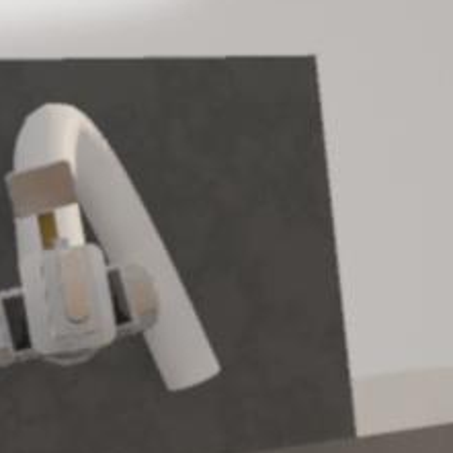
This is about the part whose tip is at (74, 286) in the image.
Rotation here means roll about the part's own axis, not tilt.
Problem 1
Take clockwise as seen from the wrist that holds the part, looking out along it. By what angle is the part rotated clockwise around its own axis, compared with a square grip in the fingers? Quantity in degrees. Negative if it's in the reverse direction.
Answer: -5
